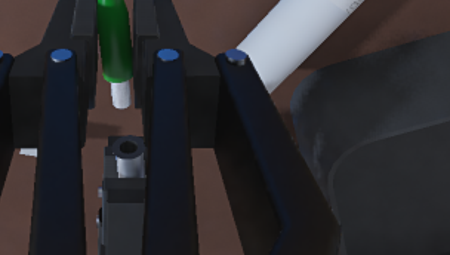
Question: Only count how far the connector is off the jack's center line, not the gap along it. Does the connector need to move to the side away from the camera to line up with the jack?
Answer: Yes
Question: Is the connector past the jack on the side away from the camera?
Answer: No
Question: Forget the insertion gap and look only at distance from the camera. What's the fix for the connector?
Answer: Move it away from the camera.
